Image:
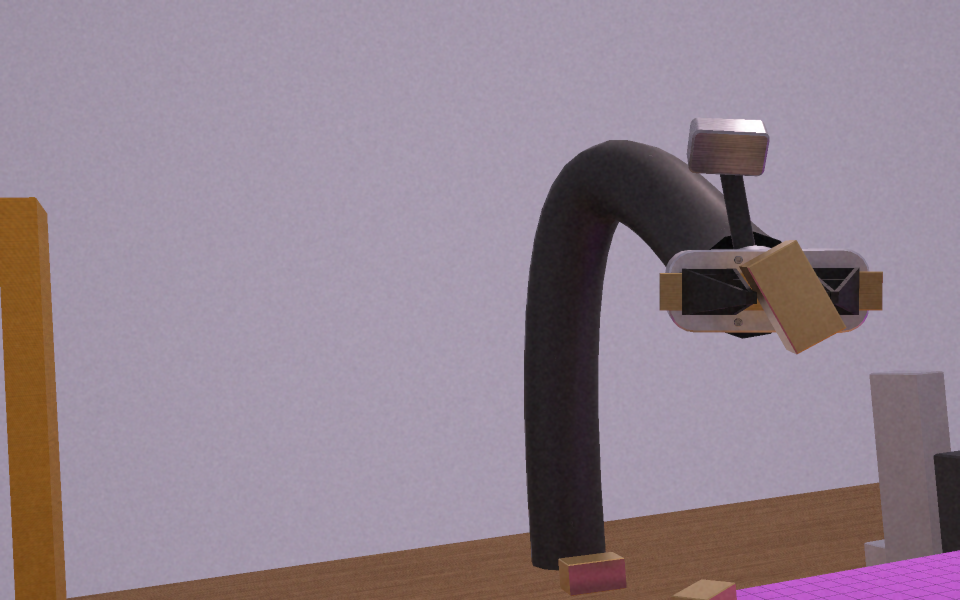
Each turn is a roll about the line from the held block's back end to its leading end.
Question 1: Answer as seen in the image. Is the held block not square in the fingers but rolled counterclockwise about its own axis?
Yes

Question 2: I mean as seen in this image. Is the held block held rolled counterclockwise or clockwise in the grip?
Counterclockwise
